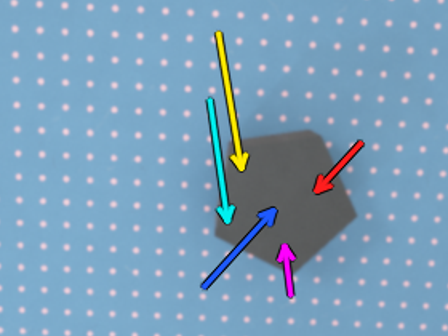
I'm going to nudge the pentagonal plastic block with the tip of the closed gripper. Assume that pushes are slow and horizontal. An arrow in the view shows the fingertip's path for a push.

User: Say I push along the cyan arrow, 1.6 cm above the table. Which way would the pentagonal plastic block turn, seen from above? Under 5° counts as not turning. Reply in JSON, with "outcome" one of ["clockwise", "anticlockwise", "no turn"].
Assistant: {"outcome": "anticlockwise"}
